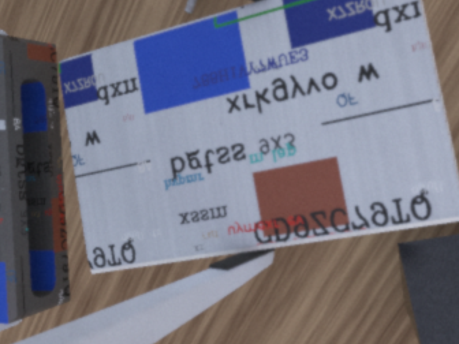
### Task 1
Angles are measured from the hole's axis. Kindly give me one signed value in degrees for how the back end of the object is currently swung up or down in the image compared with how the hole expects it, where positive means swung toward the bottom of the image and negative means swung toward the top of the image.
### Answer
-7°

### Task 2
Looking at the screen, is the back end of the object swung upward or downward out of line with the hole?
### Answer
upward

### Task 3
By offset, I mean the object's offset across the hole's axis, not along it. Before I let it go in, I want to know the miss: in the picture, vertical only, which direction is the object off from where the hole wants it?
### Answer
Up

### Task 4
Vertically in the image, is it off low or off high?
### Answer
High

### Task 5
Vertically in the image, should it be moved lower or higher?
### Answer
Lower

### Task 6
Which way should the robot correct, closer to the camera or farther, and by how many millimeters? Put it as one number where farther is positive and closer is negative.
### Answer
-3.6 mm

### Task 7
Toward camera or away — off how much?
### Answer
3.6 mm away from the camera.

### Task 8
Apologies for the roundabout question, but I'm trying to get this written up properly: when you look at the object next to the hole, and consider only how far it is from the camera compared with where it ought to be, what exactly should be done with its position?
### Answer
Move it closer to the camera

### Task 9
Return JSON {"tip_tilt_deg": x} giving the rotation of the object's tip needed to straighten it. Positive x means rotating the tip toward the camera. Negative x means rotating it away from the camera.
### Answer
{"tip_tilt_deg": -3}

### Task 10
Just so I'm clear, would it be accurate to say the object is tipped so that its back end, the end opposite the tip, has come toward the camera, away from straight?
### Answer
No
